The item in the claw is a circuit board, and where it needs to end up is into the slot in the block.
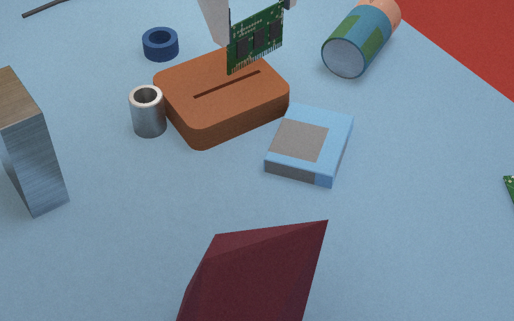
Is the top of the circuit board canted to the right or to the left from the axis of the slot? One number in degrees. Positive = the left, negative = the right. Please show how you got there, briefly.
Lower end at (255, 60)
30 mm back along its center line: (255, 19)
If it were straight, that would be at (254, 21)
The difference has a component of 1.1 px to the right
At about 1.66 px/mm, that's 1.1 / 1.66 = 0.7 mm
Its top leans asin(0.7 / 30) = 1° that way, so its lower end points to the left
=> -1
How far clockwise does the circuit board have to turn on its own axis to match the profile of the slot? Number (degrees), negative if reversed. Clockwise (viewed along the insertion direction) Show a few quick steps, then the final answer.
Across its lower end, its midline runs from (228, 75) to (280, 45)
Matched to the slot, that would run from (223, 71) to (285, 49)
So it's rolled about 12° anticlockwise
=> +12
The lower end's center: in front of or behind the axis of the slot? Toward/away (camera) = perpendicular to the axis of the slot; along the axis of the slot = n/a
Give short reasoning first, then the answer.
Lower end at (255, 60), slot at (227, 83)
Gap along the axis ≈ 9.2 mm
Pushed straight in, it lands at (255, 71)
Its miss has a component of 11.9 px away from the viewer
Scale that way ≈ 1.01 px/mm
Offset = 11.9 / 1.01 = 11.8 mm
=> Behind
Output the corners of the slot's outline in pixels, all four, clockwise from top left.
(192, 96), (258, 69), (261, 72), (194, 98)
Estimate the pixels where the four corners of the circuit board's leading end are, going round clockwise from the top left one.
(227, 74), (279, 45), (281, 46), (229, 75)
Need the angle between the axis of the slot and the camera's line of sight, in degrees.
49°
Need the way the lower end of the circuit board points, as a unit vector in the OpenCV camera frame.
[-0.01, 0.75, 0.66]
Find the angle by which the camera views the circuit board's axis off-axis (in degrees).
54°
